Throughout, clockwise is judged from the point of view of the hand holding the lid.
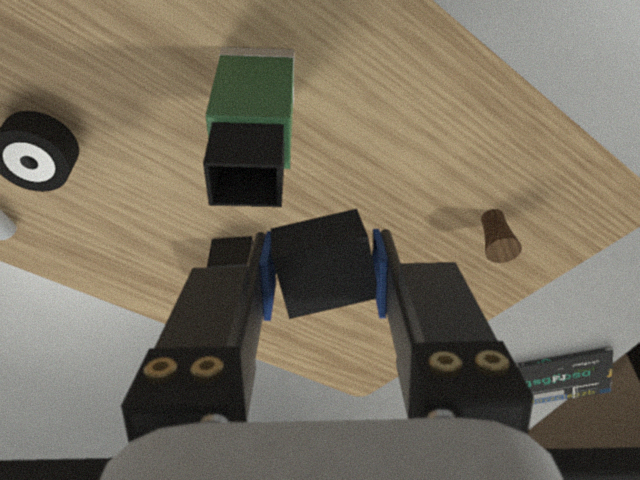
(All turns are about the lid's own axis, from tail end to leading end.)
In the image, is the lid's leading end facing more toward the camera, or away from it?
away

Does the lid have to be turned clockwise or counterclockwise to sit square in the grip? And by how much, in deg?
10.4° clockwise

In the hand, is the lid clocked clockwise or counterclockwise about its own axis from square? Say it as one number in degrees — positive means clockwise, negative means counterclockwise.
-10.4
